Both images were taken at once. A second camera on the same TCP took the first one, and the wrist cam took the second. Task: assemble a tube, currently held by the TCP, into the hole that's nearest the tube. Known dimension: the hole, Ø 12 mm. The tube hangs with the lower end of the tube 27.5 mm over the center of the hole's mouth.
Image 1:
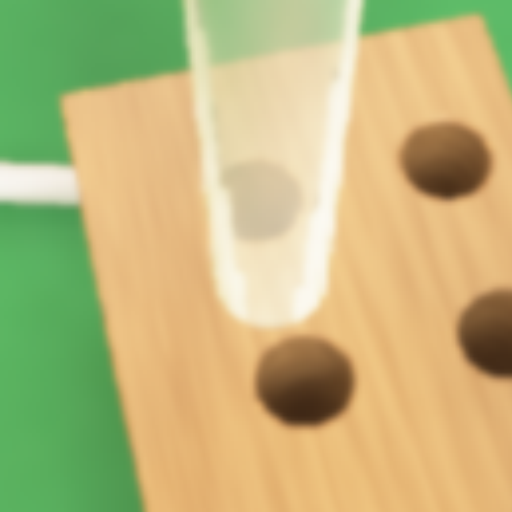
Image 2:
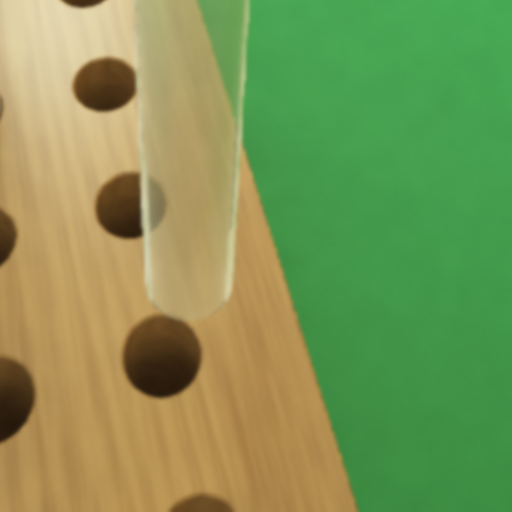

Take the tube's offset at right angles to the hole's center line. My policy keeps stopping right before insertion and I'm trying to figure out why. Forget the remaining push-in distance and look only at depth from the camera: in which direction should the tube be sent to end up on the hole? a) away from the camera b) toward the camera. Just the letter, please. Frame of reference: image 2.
a

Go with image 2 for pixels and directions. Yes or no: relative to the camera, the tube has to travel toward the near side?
No

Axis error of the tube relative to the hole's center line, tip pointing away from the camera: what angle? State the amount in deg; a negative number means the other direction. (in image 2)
-7

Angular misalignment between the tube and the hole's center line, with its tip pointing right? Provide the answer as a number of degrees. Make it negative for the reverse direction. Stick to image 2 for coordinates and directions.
0

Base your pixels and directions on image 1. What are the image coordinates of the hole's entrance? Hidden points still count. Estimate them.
(304, 379)

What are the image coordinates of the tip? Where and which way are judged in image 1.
(271, 276)

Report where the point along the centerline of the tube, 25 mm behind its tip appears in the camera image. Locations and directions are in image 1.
(271, 189)

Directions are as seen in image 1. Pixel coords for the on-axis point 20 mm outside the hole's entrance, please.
(308, 314)

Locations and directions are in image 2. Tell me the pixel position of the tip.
(189, 283)

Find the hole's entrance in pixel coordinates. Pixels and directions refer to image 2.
(162, 354)

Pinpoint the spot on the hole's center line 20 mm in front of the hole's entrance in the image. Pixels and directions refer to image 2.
(159, 299)

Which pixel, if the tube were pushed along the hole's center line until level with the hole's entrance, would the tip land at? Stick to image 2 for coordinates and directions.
(188, 362)

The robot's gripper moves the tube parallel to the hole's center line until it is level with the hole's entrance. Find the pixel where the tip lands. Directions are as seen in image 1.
(270, 371)
